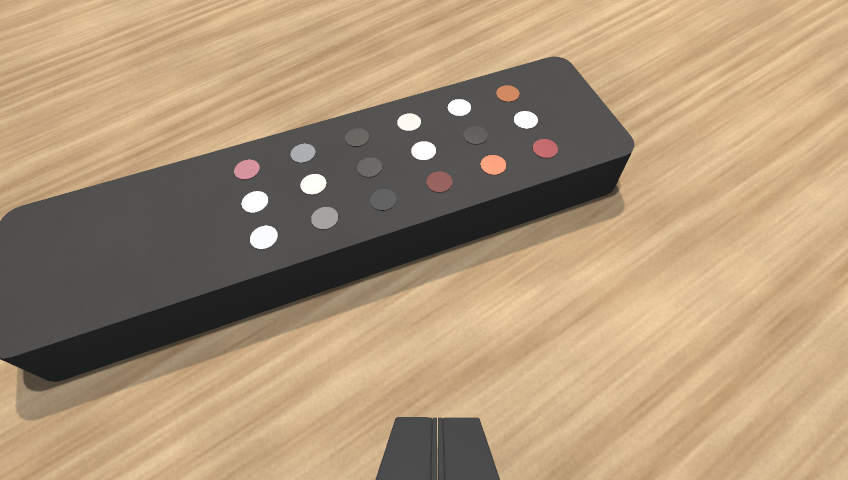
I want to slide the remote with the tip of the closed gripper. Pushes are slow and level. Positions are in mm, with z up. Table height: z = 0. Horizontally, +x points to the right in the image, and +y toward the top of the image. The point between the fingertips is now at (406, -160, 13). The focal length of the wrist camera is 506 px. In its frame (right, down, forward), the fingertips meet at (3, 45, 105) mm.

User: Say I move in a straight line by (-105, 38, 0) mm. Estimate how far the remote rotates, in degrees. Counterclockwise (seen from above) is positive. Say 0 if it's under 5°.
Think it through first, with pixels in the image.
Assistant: The push goes from (437, 456) to (17, 296).
In the image, it goes mostly left.
The center of mass is at (333, 199). Projected to the push's height, it's at (331, 192).
The push's line passes below the center of mass.
Pushing left, below the center of mass, turns it clockwise.
Answer: -13
